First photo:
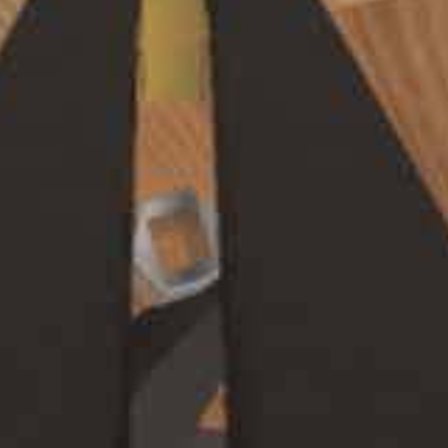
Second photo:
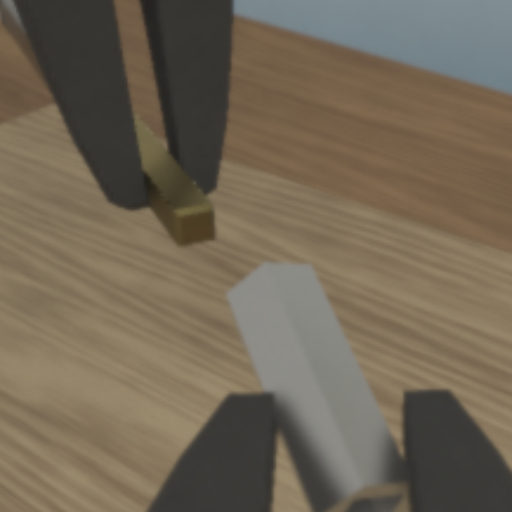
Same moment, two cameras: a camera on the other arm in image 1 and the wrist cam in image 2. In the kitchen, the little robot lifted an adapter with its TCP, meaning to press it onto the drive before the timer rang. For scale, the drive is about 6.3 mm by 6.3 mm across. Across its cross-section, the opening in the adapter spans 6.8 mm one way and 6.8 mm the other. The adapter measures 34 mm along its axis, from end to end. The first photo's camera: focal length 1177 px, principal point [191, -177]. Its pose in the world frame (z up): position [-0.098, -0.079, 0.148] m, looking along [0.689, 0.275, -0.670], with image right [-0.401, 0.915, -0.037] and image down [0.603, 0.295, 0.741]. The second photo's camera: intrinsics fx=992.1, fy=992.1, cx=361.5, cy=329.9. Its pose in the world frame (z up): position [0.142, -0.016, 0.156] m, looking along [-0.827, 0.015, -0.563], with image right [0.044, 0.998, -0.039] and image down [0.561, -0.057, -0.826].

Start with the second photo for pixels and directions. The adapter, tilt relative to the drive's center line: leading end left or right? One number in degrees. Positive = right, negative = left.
3

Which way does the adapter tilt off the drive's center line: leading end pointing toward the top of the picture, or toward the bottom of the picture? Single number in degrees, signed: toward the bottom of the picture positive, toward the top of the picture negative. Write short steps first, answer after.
Leading end at [271, 293]
30 mm back along its center line: [355, 486]
If it were straight, that would be at [377, 421]
The difference has a component of 69.3 px toward the bottom of the picture
At about 7.27 px/mm, that's 69.3 / 7.27 = 9.5 mm
Its rear end leans asin(9.5 / 30) = 18° that way, so its leading end points toward the top of the picture
Final answer: -18

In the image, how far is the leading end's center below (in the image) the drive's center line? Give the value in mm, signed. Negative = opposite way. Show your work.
Leading end at [271, 293], drive at [196, 227]
Gap along the axis ≈ 30.7 mm
Pushed straight on, it lands at [197, 203]
Its miss has a component of 23.7 px toward the top of the picture
Scale that way ≈ 5.99 px/mm
Offset = 23.7 / 5.99 = 4.0 mm
Final answer: -4.0

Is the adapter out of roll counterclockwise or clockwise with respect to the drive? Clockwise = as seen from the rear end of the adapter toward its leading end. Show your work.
Across its leading end, its midline runs from [228, 292] to [313, 295]
Matched to the drive, that would run from [225, 302] to [316, 285]
So it's rolled about 17° clockwise
Final answer: Clockwise
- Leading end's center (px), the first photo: [179, 238]
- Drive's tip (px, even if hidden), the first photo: [173, 79]
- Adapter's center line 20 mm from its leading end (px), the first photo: [170, 252]
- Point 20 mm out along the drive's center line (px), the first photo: [174, 167]
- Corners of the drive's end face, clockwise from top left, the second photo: [178, 214], [212, 208], [214, 239], [181, 246]
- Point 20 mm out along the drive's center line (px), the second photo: [241, 284]
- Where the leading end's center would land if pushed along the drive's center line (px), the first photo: [178, 112]

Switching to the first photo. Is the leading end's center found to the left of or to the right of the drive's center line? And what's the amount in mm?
0.4 mm right

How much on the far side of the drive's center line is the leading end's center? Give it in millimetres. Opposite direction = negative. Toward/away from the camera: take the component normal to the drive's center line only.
-4.0

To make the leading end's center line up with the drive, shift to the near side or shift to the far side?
Far side
